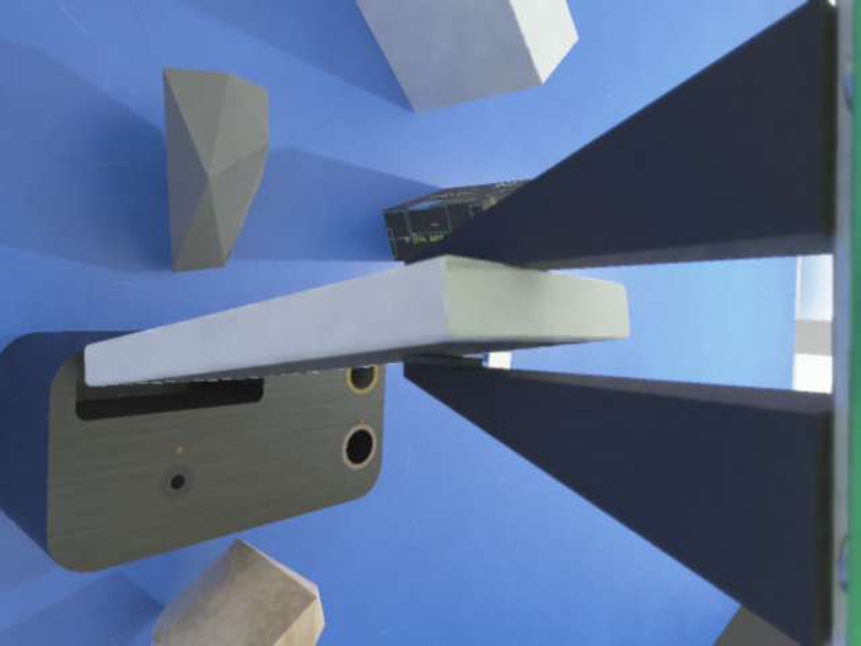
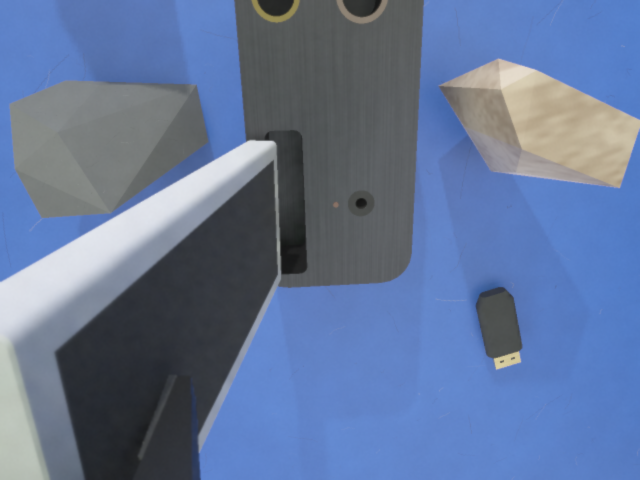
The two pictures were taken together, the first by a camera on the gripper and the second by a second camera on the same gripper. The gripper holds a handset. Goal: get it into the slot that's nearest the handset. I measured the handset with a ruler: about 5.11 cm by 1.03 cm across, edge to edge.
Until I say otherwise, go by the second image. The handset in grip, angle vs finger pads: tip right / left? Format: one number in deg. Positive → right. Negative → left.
7
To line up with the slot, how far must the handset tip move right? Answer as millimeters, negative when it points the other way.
8
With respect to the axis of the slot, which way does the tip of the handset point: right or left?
Right
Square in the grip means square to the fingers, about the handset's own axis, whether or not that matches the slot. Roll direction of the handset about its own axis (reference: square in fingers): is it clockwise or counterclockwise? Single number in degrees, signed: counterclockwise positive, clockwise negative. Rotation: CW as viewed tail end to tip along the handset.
-1
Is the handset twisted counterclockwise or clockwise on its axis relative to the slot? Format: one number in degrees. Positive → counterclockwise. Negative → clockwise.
-1
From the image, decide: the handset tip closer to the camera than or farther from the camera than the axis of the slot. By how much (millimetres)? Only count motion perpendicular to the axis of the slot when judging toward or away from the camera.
2 mm farther
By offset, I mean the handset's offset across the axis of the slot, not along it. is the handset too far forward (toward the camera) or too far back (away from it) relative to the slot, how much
too far back, 2 mm
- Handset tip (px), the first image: (185, 362)
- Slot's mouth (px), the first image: (180, 388)
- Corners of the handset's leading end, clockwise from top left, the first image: (84, 344), (265, 344), (267, 377), (84, 386)
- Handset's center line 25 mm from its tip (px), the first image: (233, 355)
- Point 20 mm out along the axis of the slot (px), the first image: (216, 398)
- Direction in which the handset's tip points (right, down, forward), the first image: [-0.75, 0.12, 0.65]
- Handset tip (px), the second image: (264, 214)
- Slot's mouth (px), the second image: (287, 206)
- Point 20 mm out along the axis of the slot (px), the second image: (286, 224)
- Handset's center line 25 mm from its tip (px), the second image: (245, 239)
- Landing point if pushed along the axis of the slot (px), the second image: (265, 210)
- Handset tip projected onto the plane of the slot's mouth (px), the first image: (177, 361)
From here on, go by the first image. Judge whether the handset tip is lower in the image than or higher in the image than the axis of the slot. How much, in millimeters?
7 mm higher
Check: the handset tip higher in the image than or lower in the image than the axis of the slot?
Higher
